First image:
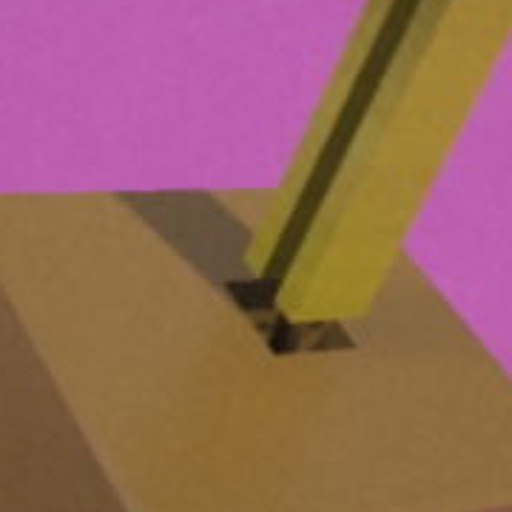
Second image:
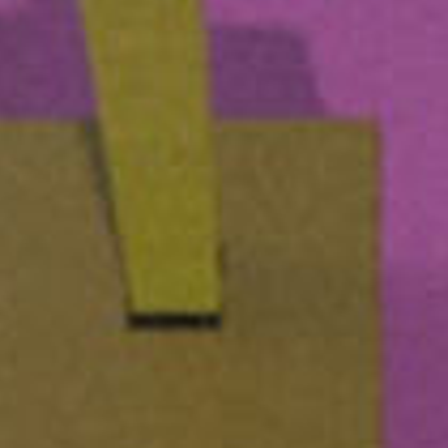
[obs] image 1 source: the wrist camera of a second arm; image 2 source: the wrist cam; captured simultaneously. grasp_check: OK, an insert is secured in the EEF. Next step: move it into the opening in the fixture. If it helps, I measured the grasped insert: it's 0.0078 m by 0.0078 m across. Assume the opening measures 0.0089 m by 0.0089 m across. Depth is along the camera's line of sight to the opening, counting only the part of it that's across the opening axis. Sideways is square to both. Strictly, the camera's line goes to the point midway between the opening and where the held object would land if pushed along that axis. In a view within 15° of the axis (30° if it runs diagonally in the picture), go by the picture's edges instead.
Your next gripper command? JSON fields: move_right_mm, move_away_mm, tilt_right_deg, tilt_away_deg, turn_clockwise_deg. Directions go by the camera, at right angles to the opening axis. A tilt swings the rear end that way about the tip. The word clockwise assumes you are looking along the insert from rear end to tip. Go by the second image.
{"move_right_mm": -0.4, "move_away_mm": -0.2, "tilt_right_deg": 0, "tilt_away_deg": 0, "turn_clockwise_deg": 0}
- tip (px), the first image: (303, 287)
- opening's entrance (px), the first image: (289, 314)
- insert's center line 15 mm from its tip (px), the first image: (374, 145)
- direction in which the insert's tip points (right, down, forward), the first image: [-0.34, 0.85, 0.41]
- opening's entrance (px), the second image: (174, 285)
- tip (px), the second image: (177, 271)
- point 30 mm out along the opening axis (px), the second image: (156, 144)
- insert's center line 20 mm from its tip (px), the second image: (166, 179)
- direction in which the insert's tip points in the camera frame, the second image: [0.00, 0.25, 0.97]
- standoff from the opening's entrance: 2.7 mm
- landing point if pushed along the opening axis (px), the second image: (179, 282)
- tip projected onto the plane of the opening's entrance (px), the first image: (291, 312)
